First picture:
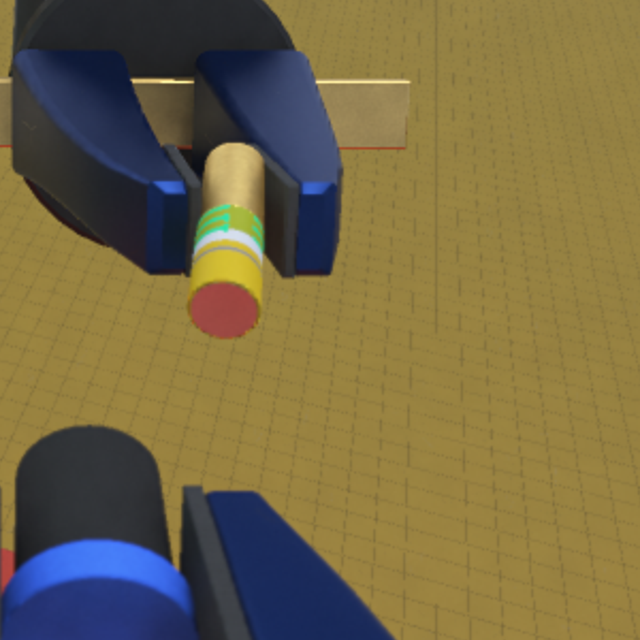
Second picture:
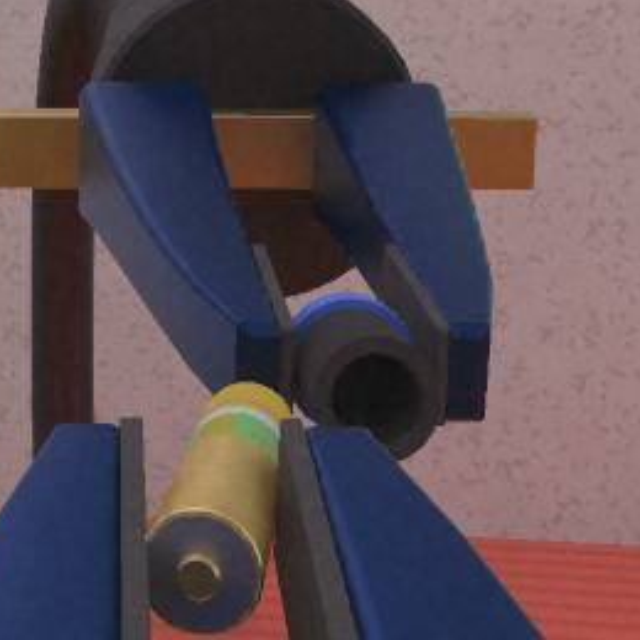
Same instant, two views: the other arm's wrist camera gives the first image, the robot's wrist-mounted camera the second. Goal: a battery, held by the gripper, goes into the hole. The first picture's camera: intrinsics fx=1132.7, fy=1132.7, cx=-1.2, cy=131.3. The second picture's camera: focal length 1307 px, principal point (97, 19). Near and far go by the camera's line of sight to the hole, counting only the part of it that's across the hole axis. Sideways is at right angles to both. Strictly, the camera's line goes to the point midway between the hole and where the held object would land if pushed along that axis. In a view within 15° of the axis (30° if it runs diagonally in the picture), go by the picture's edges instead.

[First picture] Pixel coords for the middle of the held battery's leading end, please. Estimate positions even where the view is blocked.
(223, 310)

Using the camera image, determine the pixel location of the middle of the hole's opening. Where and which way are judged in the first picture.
(87, 481)

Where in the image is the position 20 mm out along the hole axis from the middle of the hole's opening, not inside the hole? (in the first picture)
(80, 378)

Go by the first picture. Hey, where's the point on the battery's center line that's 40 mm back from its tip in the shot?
(234, 178)

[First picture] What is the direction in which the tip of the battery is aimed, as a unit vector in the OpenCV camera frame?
[-0.22, 0.44, -0.87]

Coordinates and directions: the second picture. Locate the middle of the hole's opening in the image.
(377, 400)

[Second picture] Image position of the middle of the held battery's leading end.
(249, 427)

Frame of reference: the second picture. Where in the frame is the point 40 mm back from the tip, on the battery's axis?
(205, 555)

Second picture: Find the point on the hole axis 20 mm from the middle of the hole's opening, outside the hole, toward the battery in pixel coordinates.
(410, 444)

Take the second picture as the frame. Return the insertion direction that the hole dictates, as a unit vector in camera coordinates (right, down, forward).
[0.01, 0.02, 1.00]

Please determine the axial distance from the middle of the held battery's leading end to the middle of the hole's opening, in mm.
30 mm

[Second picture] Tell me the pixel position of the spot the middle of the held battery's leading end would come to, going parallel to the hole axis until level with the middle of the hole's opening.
(225, 364)

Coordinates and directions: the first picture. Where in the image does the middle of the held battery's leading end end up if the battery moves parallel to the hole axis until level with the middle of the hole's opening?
(262, 454)

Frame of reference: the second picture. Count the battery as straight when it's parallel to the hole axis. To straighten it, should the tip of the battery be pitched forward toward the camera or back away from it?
The tip should be pitched forward toward the camera.

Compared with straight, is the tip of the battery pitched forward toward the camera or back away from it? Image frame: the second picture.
The tip is pitched back away from the camera.

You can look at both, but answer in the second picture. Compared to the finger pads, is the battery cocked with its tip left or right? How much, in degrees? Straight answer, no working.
right, 11.4°

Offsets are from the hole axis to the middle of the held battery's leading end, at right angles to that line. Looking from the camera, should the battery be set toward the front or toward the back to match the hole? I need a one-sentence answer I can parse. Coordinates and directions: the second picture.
It should be set toward the back.

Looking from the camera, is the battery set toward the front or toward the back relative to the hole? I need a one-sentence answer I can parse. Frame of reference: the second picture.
It is set toward the front.

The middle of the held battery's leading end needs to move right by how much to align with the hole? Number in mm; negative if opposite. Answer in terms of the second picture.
16

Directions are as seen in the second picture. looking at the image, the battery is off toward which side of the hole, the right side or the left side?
the left side

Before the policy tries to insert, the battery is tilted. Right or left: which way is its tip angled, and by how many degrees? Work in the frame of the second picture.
Right, 9.5 degrees
